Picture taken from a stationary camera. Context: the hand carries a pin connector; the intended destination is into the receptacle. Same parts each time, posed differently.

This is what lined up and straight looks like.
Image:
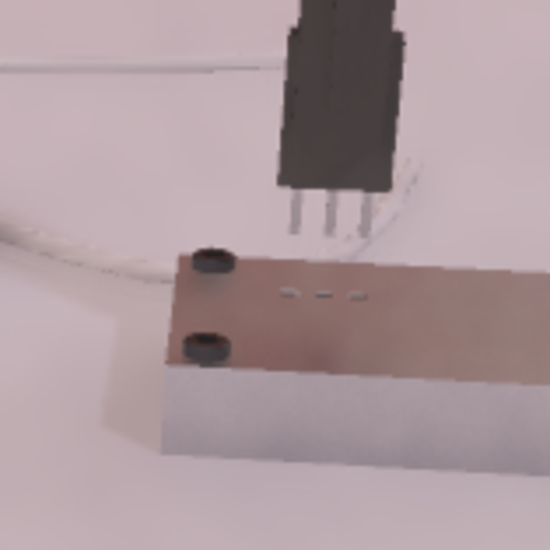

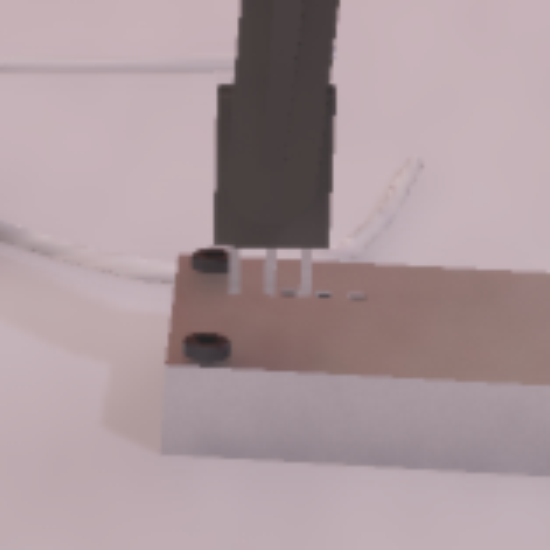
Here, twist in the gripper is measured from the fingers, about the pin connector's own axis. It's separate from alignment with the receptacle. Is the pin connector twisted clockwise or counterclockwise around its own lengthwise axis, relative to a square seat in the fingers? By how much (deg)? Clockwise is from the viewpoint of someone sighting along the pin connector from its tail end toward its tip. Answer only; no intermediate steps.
counterclockwise, 3°
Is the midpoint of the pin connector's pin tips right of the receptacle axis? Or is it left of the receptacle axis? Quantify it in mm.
left, 8 mm
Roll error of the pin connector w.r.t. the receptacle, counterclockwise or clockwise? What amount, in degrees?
0°
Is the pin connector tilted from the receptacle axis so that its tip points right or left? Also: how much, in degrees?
right, 2°
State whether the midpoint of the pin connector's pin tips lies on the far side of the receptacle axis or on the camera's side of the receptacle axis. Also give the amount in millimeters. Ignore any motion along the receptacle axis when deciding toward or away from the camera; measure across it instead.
camera's side, 12 mm
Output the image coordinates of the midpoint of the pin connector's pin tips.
(269, 293)
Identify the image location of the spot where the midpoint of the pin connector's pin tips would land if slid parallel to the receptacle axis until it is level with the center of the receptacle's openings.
(267, 319)
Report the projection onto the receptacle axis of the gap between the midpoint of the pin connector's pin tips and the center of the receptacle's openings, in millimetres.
4 mm

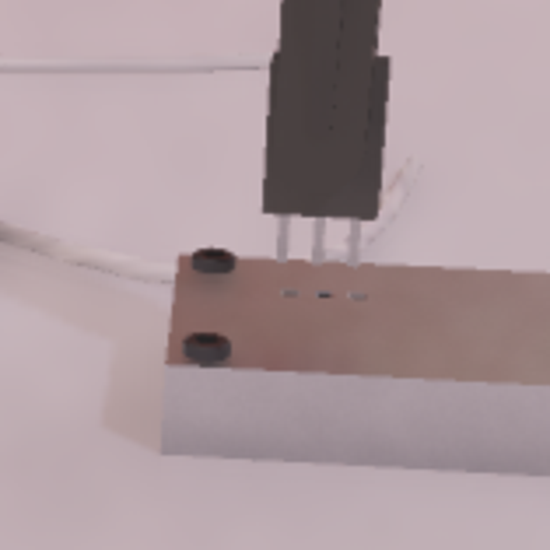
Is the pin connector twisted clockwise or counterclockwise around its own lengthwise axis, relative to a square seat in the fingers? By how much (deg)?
0°
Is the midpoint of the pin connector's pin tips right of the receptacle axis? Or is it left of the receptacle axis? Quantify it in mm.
left, 1 mm
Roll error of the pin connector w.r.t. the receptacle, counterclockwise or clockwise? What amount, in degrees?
clockwise, 5°
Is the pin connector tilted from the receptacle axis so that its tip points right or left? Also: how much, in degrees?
right, 1°
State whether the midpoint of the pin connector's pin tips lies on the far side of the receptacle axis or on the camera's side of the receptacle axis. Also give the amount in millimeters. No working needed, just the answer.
camera's side, 9 mm
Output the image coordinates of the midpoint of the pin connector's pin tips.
(317, 263)
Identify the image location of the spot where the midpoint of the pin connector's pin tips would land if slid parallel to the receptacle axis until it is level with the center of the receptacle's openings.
(313, 312)
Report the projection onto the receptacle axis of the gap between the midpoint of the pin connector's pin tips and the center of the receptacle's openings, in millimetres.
7 mm

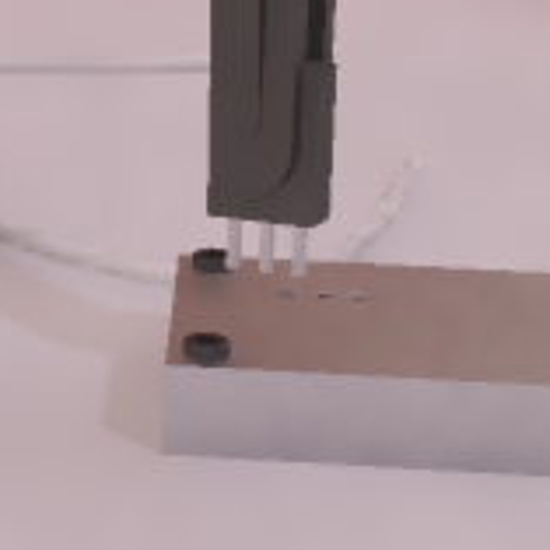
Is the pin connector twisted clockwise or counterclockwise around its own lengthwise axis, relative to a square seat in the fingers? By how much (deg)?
0°
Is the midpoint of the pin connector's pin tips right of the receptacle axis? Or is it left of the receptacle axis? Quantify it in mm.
left, 9 mm
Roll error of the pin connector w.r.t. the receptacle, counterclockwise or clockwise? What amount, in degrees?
clockwise, 25°
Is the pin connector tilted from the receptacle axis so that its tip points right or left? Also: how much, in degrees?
right, 2°
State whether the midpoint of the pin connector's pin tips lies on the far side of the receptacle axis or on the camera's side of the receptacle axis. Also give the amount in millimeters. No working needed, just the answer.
camera's side, 13 mm
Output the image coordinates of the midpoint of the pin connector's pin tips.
(265, 271)
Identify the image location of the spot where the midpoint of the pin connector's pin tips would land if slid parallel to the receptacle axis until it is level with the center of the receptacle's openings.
(262, 319)
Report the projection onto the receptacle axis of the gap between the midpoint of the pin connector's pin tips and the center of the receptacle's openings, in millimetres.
7 mm

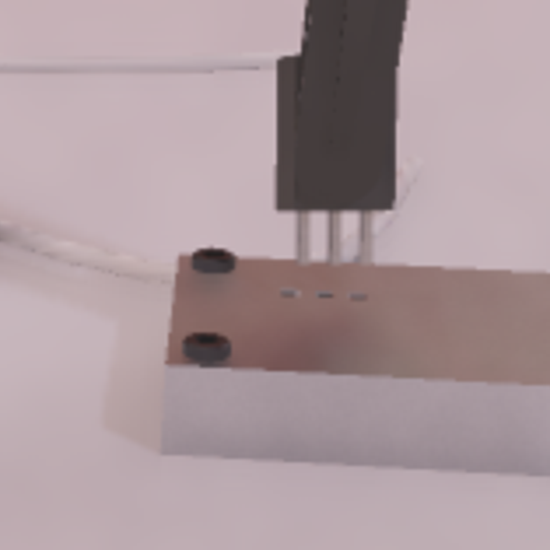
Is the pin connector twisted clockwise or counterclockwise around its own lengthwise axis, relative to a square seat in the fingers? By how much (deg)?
counterclockwise, 26°
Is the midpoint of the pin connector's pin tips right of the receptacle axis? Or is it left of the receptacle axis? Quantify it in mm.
right, 1 mm
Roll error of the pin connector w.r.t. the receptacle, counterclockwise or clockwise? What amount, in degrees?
counterclockwise, 25°
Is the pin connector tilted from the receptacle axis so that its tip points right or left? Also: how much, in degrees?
right, 4°
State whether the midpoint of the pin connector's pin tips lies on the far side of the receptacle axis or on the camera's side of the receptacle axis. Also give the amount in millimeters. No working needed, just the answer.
camera's side, 2 mm
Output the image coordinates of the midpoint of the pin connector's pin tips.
(334, 264)
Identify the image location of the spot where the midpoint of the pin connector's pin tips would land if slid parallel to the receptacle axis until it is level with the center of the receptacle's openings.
(330, 298)
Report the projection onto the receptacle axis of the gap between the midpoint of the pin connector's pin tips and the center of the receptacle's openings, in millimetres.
5 mm

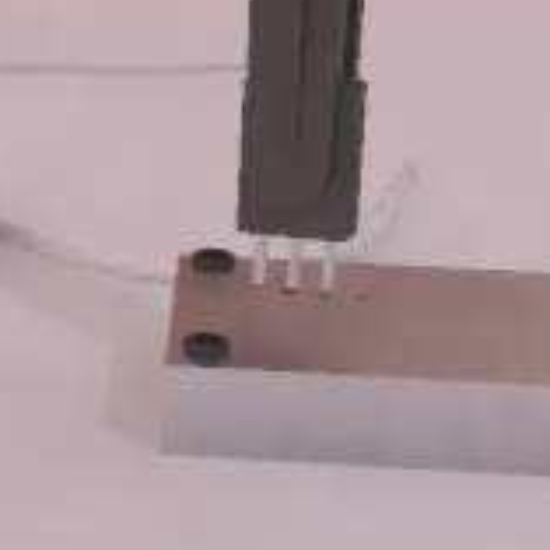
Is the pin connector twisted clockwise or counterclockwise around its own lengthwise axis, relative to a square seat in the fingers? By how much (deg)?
0°
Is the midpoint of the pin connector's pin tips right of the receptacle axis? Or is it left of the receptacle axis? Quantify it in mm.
left, 5 mm
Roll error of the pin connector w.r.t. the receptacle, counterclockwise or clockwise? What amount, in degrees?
clockwise, 16°
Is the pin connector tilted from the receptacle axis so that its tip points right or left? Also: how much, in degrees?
right, 1°
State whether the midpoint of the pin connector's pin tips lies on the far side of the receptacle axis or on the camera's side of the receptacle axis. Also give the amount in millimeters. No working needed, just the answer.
camera's side, 8 mm
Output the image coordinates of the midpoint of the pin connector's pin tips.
(293, 286)
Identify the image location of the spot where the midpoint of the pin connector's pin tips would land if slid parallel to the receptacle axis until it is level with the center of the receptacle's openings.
(291, 310)
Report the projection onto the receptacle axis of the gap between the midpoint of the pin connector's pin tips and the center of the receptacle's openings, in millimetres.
4 mm
